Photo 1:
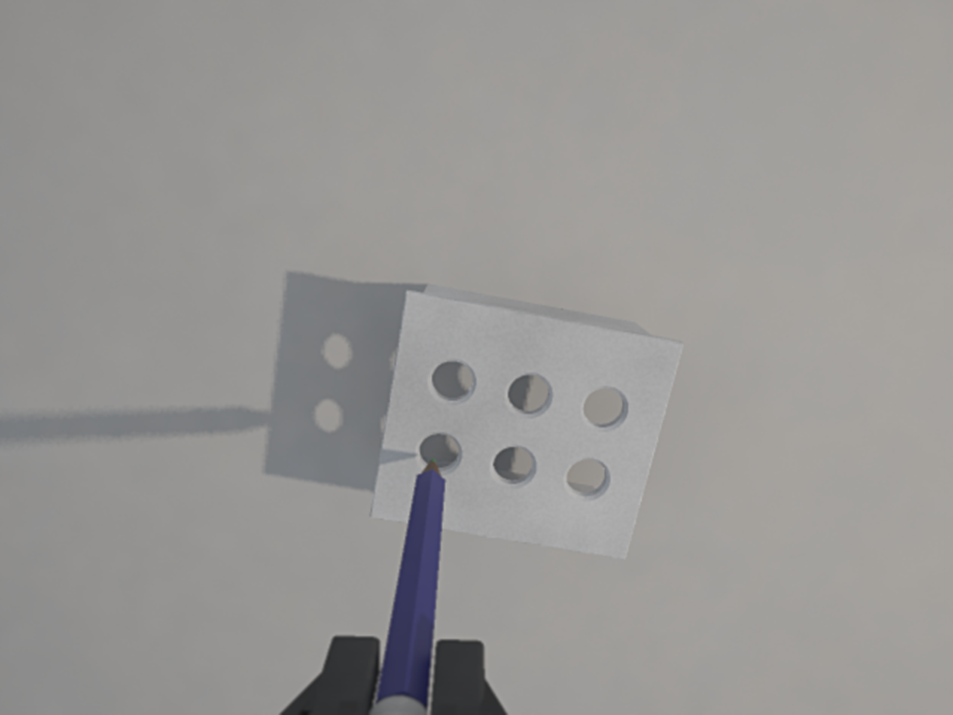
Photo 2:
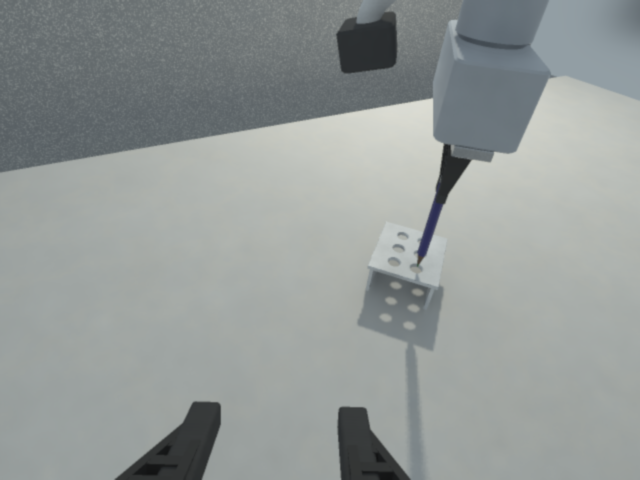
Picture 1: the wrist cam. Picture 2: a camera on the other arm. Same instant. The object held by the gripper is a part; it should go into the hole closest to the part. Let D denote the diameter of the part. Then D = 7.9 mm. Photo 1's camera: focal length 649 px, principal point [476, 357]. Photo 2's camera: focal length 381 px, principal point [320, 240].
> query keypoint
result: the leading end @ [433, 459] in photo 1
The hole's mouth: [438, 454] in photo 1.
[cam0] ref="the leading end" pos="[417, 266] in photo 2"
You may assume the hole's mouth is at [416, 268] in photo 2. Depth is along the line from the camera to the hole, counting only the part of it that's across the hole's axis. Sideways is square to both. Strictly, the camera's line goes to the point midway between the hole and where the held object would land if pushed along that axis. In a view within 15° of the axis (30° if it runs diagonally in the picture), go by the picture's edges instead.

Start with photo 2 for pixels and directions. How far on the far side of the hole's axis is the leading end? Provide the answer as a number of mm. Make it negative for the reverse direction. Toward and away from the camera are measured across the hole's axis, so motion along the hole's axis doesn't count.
-1.2
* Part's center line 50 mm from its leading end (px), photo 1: [418, 571]
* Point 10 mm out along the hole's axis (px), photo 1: [436, 470]
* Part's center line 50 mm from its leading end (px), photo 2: [432, 220]
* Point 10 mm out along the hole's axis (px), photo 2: [419, 260]
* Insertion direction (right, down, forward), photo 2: [-0.07, 0.76, 0.65]
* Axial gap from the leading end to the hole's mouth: 3.5 mm
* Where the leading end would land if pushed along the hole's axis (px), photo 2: [416, 269]
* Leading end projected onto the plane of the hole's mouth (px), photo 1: [433, 454]
